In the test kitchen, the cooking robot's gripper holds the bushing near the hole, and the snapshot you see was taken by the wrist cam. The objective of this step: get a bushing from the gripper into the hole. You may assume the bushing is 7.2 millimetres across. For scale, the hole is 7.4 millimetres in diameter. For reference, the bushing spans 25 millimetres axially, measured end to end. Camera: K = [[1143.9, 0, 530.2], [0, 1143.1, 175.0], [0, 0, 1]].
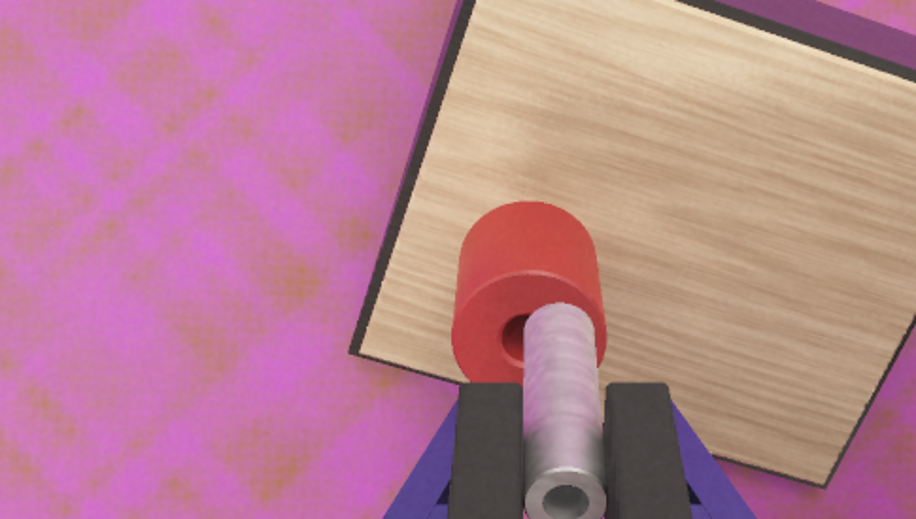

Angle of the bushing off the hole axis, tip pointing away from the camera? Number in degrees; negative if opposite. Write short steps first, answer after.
Tip at (558,332)
20 mm back along its center line: (564,461)
If it were straight, that would be at (566,452)
The difference has a component of 9.5 px further from the camera
At about 9.57 px/mm, that's 9.5 / 9.57 = 1.0 mm
Its tail end leans asin(1.0 / 20) = 3° that way, so its tip points nearer to the camera
=> -3
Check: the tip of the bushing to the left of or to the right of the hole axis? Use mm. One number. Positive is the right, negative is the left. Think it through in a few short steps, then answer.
Tip at (558,332), hole at (529,340)
Gap along the axis ≈ 28.0 mm
Pushed straight in, it lands at (551,217)
Its miss has a component of 26.9 px to the right
Scale that way ≈ 7.83 px/mm
Offset = 26.9 / 7.83 = 3.4 mm
=> 3.4
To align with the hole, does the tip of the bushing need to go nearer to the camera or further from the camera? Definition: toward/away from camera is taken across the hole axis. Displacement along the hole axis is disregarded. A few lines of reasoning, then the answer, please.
Tip at (558,332), hole at (529,340)
Gap along the axis ≈ 28.0 mm
Pushed straight in, it lands at (551,217)
Its miss has a component of 122.4 px nearer to the camera
Scale that way ≈ 6.93 px/mm
Offset = 122.4 / 6.93 = 17.7 mm
=> further
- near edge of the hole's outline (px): (528,316)
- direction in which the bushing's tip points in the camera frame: [0.00, -0.43, 0.90]
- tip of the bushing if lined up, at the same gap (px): (531,475)
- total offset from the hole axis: 18.0 mm
